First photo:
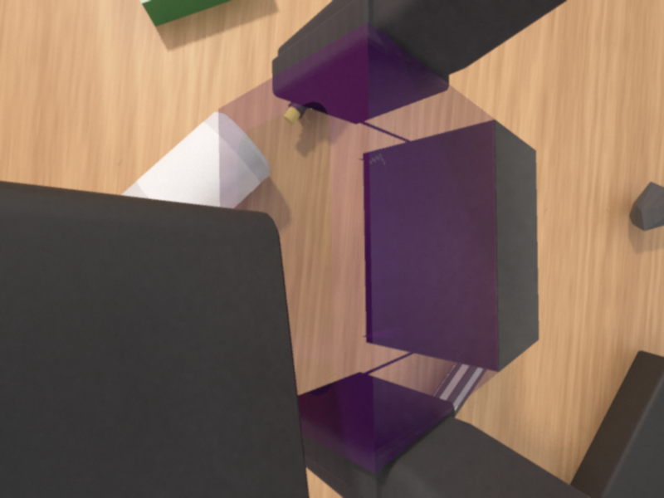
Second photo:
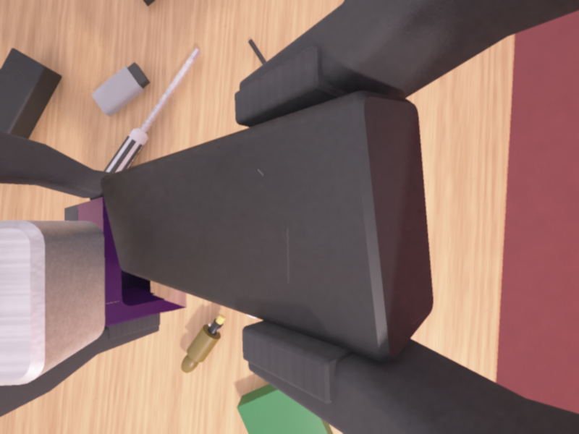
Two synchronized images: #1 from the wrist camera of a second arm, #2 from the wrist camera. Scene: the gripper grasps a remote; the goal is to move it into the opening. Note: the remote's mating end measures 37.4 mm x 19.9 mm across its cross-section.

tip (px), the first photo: (246, 394)
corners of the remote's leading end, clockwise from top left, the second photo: (101, 178), (150, 173), (168, 256), (123, 270)
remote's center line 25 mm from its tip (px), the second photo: (164, 220)

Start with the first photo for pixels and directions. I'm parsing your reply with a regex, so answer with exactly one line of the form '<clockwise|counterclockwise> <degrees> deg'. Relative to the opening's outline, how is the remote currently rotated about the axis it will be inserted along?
counterclockwise 11 deg

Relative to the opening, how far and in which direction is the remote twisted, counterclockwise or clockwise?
It's twisted 11° counterclockwise.
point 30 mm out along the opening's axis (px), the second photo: (180, 261)
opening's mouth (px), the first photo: (278, 249)

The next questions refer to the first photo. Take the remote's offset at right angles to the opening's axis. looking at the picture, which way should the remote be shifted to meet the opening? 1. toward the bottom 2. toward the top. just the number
2

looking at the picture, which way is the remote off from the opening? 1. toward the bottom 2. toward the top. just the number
1
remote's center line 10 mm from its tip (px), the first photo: (148, 427)

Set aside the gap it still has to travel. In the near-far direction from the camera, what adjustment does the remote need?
Move it farther from the camera.

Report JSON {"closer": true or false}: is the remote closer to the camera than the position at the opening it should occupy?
{"closer": true}
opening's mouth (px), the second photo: (148, 257)
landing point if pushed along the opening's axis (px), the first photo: (317, 368)

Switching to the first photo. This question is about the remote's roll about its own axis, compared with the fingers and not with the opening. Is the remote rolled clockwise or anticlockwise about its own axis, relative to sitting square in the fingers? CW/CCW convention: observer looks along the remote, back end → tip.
anticlockwise
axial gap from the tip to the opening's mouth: 11.0 mm
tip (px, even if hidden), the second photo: (137, 220)
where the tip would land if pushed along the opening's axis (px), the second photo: (127, 221)
